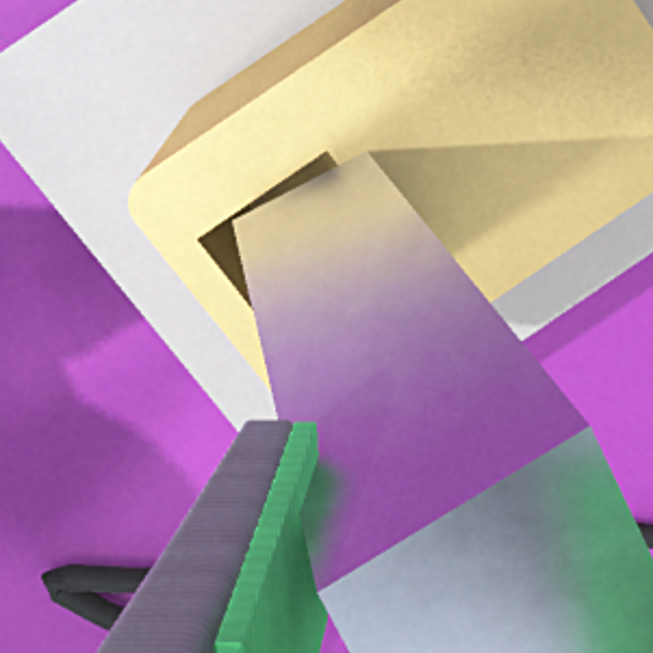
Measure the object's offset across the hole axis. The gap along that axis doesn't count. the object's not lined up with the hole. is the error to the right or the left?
to the right
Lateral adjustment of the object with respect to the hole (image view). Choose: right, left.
Left
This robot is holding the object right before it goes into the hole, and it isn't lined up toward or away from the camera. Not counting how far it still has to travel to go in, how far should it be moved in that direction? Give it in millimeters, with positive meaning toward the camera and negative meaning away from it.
-2.9 mm
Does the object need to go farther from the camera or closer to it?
Farther from the camera, by 2.9 mm.
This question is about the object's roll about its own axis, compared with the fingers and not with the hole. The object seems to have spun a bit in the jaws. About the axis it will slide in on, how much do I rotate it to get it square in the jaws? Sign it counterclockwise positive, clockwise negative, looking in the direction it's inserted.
-24°
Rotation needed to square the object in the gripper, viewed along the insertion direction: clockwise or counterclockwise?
Clockwise
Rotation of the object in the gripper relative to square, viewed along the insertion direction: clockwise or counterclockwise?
Counterclockwise
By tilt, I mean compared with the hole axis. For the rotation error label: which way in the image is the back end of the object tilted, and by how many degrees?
Right, 10°
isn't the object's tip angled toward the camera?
no
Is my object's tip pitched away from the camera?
Yes.
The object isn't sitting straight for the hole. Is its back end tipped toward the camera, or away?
Toward
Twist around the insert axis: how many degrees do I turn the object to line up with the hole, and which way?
10°, counterclockwise
